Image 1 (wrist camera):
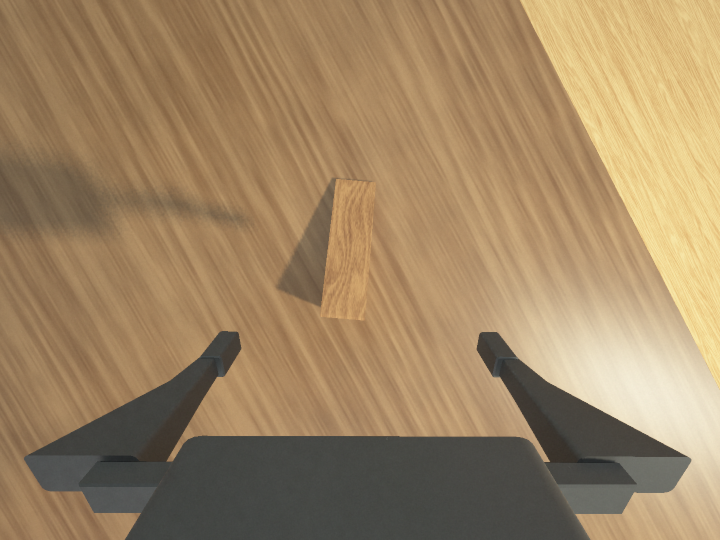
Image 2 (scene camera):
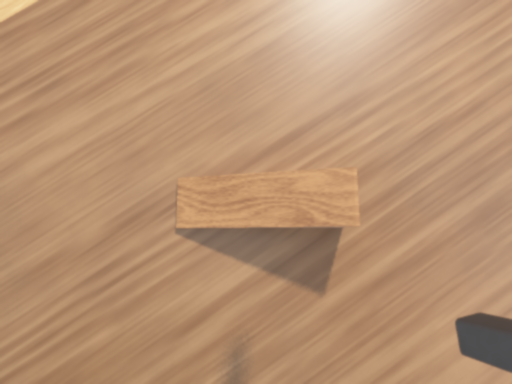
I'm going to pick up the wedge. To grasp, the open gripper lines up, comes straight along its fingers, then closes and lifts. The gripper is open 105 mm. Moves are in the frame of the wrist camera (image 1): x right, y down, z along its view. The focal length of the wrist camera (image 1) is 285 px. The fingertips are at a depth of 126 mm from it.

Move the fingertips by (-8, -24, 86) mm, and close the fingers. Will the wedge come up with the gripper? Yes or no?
No

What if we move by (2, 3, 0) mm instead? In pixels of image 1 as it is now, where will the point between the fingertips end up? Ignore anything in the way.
(363, 346)

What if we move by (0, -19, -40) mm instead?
(358, 312)
